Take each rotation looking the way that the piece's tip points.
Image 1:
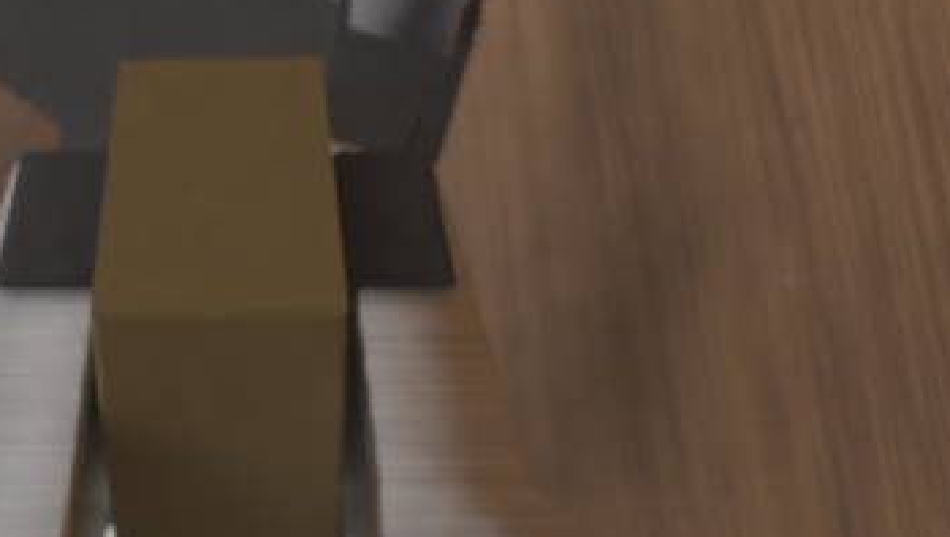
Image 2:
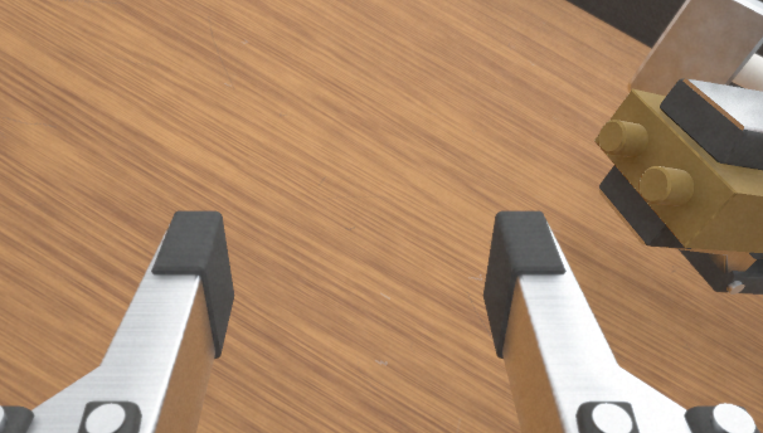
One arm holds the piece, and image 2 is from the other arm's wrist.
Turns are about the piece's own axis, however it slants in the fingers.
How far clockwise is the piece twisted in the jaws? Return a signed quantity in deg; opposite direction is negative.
-1.3
